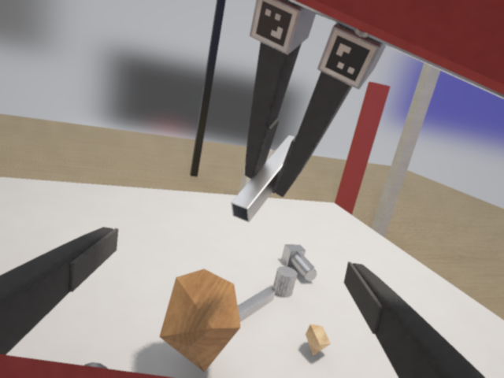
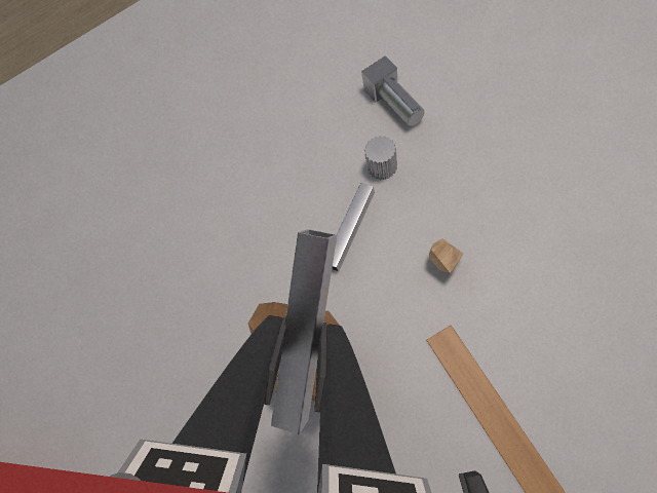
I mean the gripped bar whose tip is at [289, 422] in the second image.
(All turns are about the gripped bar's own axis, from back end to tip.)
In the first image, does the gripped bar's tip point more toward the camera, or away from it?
Toward
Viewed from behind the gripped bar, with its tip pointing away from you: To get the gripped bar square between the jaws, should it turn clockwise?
No
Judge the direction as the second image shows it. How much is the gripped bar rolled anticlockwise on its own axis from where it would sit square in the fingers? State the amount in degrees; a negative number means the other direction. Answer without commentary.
-16.3
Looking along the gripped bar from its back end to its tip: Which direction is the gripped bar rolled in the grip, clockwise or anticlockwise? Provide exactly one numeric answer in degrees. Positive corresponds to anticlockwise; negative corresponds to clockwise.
-16.3
